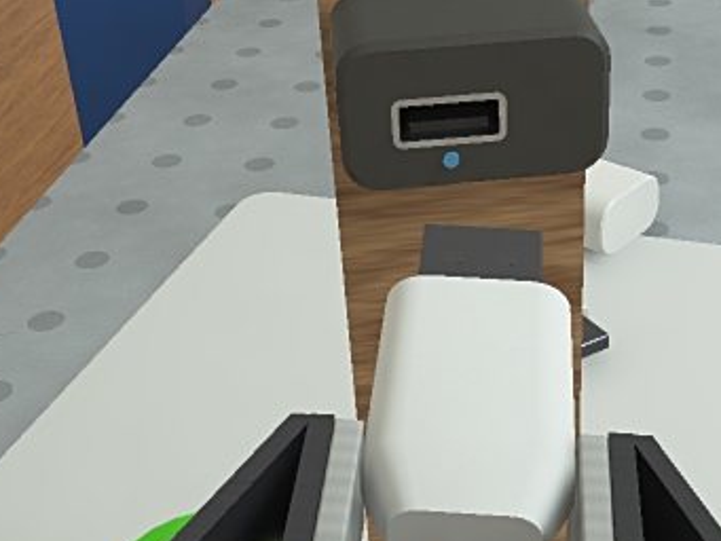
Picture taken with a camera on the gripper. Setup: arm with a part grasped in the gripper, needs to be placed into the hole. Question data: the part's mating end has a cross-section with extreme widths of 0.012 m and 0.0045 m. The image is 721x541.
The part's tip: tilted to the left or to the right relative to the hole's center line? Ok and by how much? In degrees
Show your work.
Tip at (481, 244)
30 mm back along its center line: (469, 449)
If it were straight, that would be at (532, 424)
The difference has a component of 67.2 px to the left
At about 12.04 px/mm, that's 67.2 / 12.04 = 5.6 mm
Its rear end leans asin(5.6 / 30) = 11° that way, so its tip points to the right
Final answer: Right, 11°

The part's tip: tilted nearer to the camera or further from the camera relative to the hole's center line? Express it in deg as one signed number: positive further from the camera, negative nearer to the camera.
-2

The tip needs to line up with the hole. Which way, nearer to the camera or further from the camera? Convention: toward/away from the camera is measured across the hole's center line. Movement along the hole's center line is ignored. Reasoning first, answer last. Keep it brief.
Tip at (481, 244), hole at (449, 120)
Gap along the axis ≈ 28.2 mm
Pushed straight in, it lands at (449, 128)
Its miss has a component of 7.7 px further from the camera
Scale that way ≈ 7.48 px/mm
Offset = 7.7 / 7.48 = 1.0 mm
Final answer: Nearer

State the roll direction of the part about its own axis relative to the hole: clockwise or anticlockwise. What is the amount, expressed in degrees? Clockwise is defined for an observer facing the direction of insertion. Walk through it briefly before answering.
Across its tip, its midline runs from (423, 240) to (540, 247)
Matched to the hole, that would run from (423, 243) to (540, 244)
So it's rolled about 4° clockwise
Final answer: Clockwise, 4°
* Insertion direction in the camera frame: [-0.11, -0.51, 0.85]
